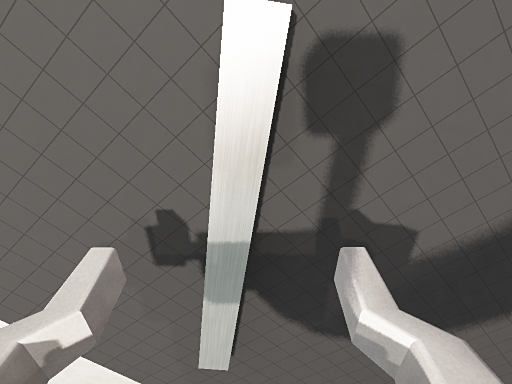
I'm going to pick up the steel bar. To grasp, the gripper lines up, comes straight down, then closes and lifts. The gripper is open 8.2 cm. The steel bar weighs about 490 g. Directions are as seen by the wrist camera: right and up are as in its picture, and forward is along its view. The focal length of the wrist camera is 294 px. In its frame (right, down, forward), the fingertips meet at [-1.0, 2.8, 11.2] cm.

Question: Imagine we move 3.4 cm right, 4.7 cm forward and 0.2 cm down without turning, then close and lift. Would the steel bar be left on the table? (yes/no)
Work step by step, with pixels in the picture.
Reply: Open fingertips: [224, 246] and [376, 246]
Their height above the table: 0.4 cm
Way in: a finger hits the steel bar at [219, 245].
Answer: yes

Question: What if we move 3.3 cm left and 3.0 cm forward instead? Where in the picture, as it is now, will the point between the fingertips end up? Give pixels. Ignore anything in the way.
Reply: [167, 249]

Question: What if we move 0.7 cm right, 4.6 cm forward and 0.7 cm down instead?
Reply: [250, 256]

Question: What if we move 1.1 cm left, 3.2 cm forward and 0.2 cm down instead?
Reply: [211, 253]

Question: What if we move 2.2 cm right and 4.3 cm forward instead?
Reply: [278, 245]
